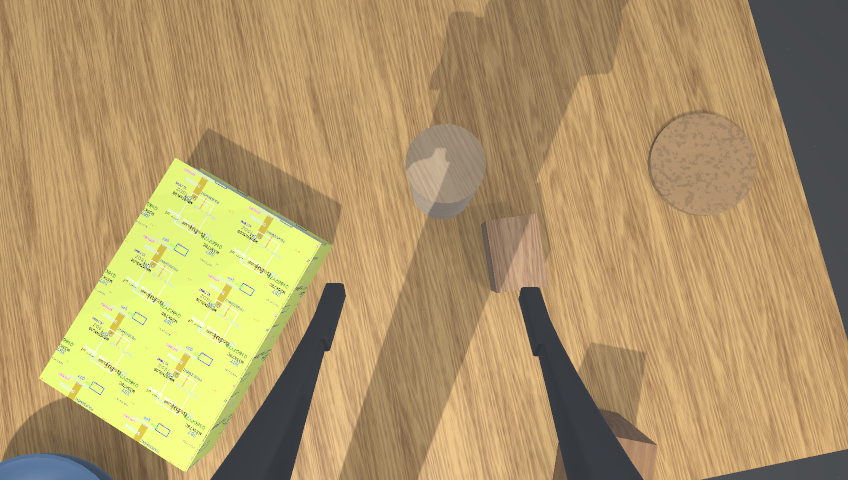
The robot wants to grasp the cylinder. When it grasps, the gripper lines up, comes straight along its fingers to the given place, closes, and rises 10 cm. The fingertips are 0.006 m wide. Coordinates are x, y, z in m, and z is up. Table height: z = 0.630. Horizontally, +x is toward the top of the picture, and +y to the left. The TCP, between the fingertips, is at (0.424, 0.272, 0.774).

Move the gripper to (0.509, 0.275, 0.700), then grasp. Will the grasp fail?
No

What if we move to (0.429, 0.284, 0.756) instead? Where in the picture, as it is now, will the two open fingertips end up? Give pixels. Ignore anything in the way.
(331, 277) and (486, 280)

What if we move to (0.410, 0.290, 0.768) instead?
(311, 320) and (479, 323)

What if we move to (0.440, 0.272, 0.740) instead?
(361, 257) and (503, 259)

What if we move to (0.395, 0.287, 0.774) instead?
(311, 354) and (486, 358)

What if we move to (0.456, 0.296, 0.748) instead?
(313, 225) and (460, 228)

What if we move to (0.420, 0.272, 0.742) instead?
(360, 292) and (504, 295)

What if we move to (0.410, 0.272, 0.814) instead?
(314, 342) and (550, 348)

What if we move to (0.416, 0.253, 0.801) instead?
(376, 317) and (589, 322)
